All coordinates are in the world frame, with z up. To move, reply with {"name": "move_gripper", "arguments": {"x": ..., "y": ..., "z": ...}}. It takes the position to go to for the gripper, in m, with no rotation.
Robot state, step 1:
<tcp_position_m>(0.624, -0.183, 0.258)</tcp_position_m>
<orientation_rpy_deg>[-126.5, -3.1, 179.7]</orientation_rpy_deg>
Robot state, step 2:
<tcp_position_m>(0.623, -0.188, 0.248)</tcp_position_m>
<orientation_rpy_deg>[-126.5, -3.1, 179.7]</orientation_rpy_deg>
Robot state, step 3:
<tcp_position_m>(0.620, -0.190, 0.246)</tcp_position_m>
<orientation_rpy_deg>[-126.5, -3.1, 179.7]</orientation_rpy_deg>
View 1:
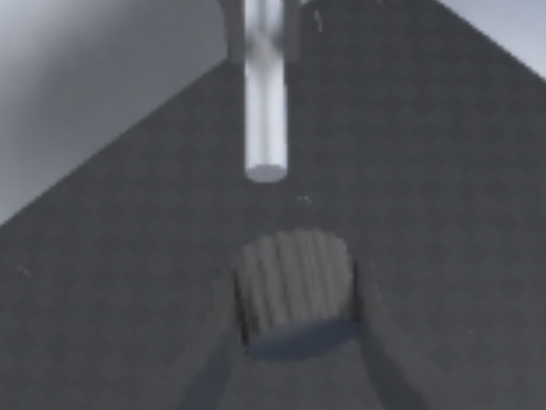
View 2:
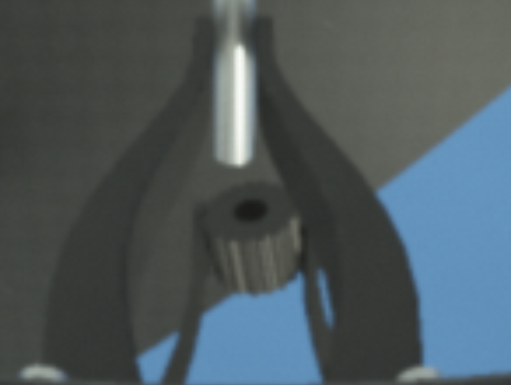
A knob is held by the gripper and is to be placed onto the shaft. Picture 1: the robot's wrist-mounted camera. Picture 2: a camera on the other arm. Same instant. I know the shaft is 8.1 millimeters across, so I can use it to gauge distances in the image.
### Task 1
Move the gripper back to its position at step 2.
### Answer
{"name": "move_gripper", "arguments": {"x": 0.623, "y": -0.188, "z": 0.248}}

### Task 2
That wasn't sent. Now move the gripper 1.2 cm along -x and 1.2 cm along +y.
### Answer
{"name": "move_gripper", "arguments": {"x": 0.608, "y": -0.178, "z": 0.246}}
